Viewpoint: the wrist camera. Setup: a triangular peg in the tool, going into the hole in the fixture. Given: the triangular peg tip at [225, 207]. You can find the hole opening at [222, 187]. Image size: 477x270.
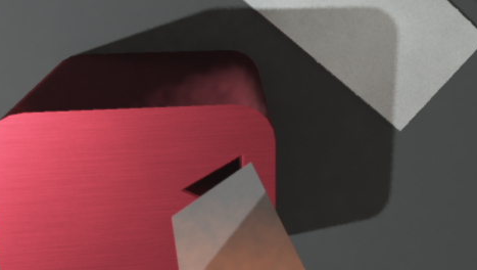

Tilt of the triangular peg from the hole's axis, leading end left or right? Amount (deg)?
10° left

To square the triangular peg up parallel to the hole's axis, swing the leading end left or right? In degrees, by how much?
10° right

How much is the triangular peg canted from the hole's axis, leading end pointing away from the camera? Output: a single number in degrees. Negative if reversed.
1

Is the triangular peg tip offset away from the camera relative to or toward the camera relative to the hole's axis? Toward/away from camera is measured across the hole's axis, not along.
Toward

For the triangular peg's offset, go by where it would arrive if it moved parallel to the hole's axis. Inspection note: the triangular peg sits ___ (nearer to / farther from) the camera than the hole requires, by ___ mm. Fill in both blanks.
Nearer to, 17 mm

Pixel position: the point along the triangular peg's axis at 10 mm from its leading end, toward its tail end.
[237, 244]

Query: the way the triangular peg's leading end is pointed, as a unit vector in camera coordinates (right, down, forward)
[-0.29, -0.21, 0.94]

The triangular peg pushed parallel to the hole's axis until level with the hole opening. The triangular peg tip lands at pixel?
[223, 122]
